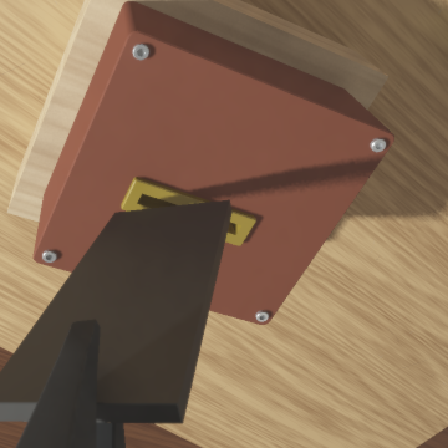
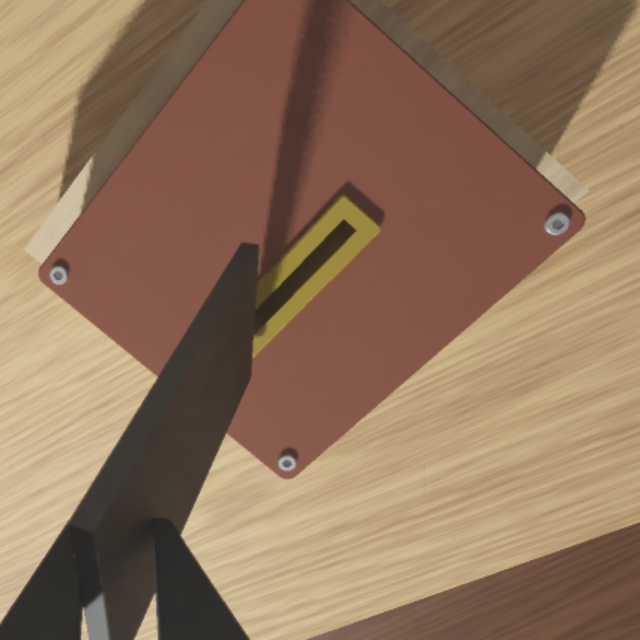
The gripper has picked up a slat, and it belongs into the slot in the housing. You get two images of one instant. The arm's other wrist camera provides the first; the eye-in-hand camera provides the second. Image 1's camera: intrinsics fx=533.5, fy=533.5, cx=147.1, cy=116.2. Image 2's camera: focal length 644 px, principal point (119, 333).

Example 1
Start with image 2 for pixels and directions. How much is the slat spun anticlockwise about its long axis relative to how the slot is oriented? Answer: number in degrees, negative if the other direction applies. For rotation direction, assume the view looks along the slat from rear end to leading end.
+37.4

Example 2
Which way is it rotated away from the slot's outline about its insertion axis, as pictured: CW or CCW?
CCW

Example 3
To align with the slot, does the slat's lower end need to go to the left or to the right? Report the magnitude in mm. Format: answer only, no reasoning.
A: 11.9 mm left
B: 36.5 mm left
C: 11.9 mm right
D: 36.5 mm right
C

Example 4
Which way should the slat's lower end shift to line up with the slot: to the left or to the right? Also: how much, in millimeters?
right, 11.9 mm

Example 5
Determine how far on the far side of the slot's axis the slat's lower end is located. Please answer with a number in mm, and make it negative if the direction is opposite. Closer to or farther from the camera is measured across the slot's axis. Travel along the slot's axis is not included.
+3.2

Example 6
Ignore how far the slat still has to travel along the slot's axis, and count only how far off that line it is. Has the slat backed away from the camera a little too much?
Yes

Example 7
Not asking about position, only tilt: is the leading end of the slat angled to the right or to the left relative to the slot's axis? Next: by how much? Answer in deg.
right, 16.9°

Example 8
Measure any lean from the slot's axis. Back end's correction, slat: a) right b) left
a

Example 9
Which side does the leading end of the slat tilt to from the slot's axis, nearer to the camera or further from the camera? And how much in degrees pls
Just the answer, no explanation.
nearer, 13.1°

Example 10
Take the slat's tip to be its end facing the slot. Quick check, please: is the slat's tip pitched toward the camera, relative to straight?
Yes
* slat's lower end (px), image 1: (172, 211)
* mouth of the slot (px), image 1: (190, 214)
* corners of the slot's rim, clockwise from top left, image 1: (142, 193), (241, 225), (236, 235), (136, 203)
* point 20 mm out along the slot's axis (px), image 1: (199, 252)
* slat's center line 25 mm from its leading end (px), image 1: (153, 249)
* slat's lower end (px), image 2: (246, 313)
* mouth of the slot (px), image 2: (293, 283)
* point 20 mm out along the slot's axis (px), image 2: (299, 306)
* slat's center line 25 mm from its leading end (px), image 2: (215, 375)
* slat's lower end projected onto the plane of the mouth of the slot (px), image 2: (247, 300)
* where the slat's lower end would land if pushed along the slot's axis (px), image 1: (168, 193)
